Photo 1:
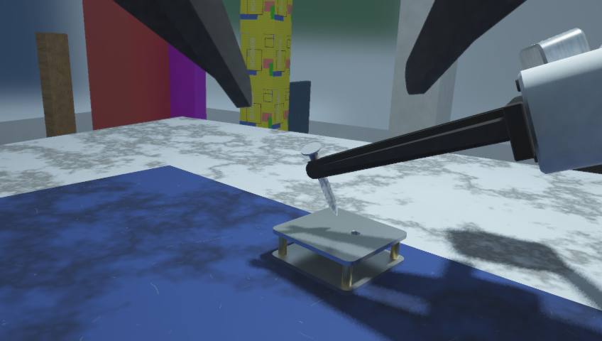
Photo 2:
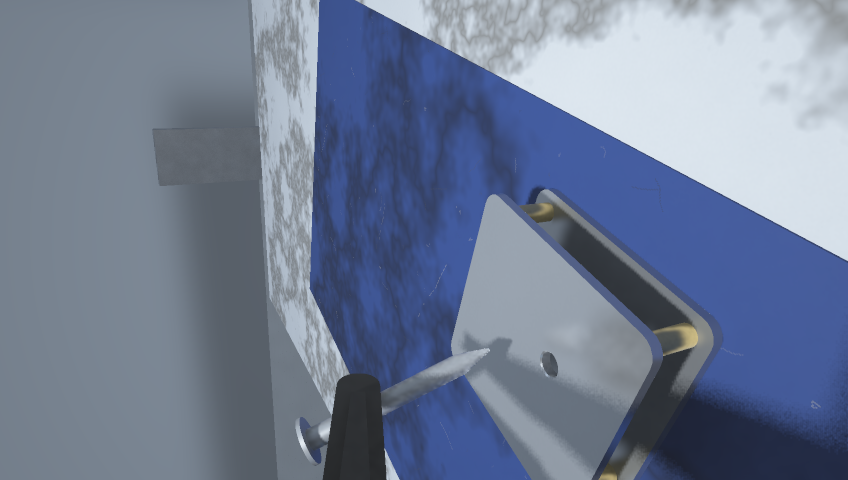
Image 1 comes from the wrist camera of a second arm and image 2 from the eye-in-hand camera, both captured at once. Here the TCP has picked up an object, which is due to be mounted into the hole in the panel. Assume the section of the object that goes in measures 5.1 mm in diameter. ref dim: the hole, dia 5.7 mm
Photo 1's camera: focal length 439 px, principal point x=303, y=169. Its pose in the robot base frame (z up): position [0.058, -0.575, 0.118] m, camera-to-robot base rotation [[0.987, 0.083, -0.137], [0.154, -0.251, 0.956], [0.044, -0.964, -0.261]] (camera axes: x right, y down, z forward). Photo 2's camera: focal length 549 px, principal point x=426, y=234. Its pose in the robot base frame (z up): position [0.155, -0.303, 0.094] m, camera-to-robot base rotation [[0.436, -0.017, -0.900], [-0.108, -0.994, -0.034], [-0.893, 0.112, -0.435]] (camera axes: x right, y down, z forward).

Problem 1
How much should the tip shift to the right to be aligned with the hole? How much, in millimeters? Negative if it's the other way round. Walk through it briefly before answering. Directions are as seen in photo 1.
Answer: Tip at x=336, y=215, hole at x=355, y=232
Gap along the axis ≈ 8.3 mm
Pushed straight in, it lands at x=336, y=228
Its miss has a component of 19.3 px to the left
Scale that way ≈ 1.74 px/mm
Offset = 19.3 / 1.74 = 11.1 mm
Answer: +11.1

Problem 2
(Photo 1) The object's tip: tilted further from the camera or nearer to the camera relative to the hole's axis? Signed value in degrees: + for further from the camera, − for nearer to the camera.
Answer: +20

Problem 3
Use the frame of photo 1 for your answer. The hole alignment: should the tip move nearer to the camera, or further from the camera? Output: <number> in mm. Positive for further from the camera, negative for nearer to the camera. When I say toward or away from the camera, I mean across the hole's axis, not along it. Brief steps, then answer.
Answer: Photo 1: tip at x=336, y=215, hole at x=355, y=232
Photo 2: tip at x=489, y=349, hole at x=548, y=364
Let g be the gap along the axis, d the offset away from photo 1's camera, and s the offset to the right in photo 1
s ≈ -11.1 mm
In photo 1 it looks 8.9 mm out along the axis: 0.92 g + 0.39 d + 0.01 s = 8.9
In photo 2 it looks -6.9 mm across the axis (down is positive): -0.95 d + 0.31 s = -6.9
Solving: g = 8.3 mm, d = 3.6 mm
Answer: -3.6

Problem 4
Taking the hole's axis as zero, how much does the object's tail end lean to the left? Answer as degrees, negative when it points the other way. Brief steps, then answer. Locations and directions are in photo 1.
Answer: Tip at x=336, y=215
30 mm back along its center line: x=320, y=174
If it were straight, that would be at x=340, y=165
The difference has a component of 18.0 px to the left
At about 1.81 px/mm, that's 18.0 / 1.81 = 9.9 mm
Its tail end leans asin(9.9 / 30) = 19° that way, so its tip points to the right
Answer: +19
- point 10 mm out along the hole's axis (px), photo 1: x=356, y=216
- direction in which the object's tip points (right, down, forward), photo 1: [0.33, 0.80, 0.50]
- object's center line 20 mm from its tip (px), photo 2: x=413, y=388
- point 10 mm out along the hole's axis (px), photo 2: x=512, y=374
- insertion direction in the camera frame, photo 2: [0.89, -0.11, 0.44]
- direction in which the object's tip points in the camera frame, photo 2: [0.90, -0.43, 0.09]
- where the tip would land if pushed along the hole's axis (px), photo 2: x=518, y=342

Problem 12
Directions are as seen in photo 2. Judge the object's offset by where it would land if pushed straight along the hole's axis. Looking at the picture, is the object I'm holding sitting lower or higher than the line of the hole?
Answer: higher

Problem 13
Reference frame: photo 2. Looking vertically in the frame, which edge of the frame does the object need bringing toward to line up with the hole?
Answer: The bottom edge
